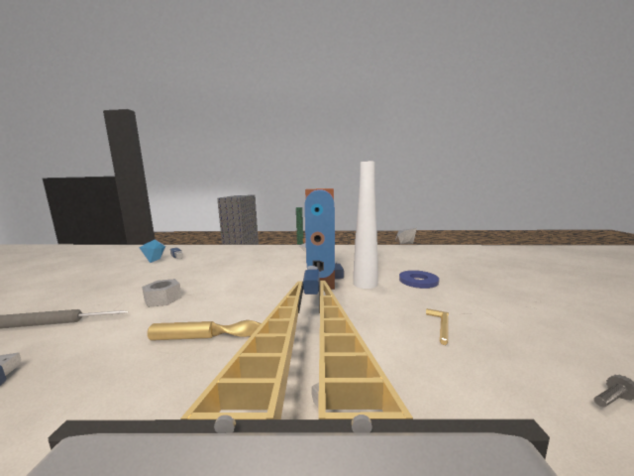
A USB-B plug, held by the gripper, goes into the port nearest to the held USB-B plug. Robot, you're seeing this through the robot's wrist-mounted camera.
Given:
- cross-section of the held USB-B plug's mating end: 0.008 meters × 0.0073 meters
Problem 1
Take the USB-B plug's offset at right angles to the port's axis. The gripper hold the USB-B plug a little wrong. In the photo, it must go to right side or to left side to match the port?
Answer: Right side
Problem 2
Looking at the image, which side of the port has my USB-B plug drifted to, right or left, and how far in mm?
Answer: Left, 4.1 mm
